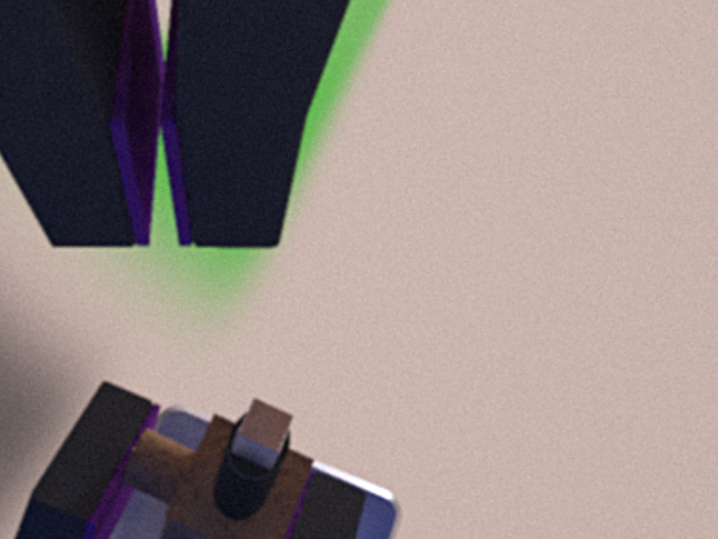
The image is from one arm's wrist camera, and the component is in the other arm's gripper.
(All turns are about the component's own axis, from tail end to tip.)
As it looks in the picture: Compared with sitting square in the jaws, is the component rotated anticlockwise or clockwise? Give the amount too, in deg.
clockwise, 2°
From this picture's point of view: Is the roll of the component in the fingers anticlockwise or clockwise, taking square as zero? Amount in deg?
clockwise, 2°
